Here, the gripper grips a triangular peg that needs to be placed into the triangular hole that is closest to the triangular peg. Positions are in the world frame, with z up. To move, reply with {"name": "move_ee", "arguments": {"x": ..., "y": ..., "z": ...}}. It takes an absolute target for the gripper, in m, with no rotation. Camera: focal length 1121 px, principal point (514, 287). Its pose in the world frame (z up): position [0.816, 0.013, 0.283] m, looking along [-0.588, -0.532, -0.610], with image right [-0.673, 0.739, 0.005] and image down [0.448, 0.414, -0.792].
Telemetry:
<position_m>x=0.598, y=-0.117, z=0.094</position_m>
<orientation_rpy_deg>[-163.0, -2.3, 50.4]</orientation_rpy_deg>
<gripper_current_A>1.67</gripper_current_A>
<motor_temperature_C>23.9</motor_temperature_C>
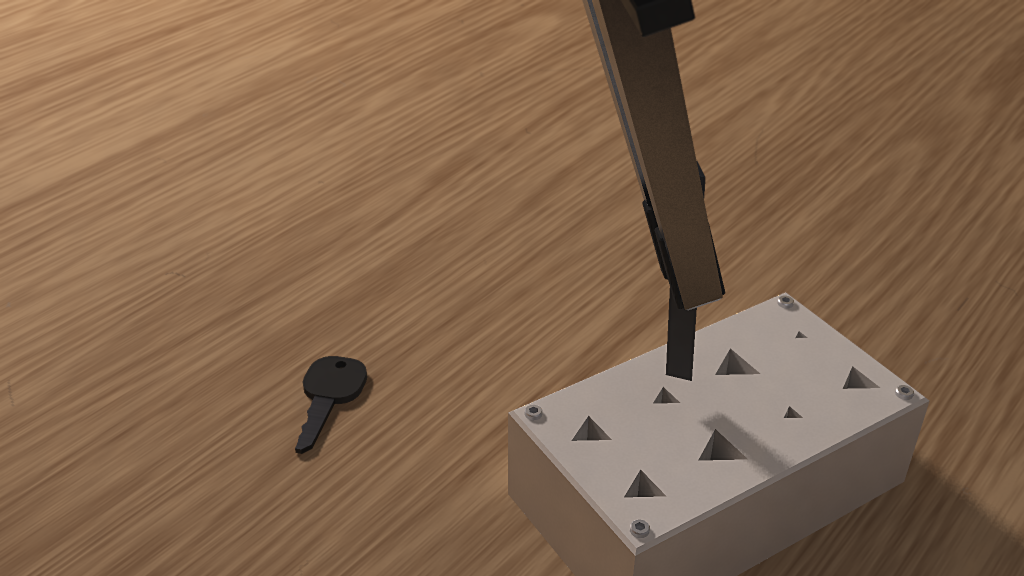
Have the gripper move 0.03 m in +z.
{"name": "move_ee", "arguments": {"x": 0.598, "y": -0.117, "z": 0.124}}
